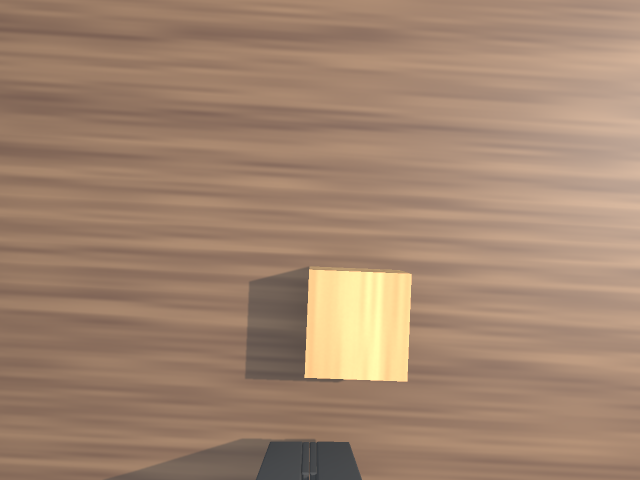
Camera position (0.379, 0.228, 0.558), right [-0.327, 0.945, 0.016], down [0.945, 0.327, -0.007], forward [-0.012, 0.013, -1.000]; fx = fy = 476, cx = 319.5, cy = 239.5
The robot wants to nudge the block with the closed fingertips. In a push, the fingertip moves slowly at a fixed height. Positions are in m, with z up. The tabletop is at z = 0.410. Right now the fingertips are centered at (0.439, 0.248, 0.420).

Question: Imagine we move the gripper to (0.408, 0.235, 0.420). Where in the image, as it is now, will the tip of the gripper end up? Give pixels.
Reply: (303, 342)

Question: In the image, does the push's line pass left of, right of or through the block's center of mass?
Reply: Left of it

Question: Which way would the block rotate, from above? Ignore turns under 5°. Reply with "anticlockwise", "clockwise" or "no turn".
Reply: clockwise
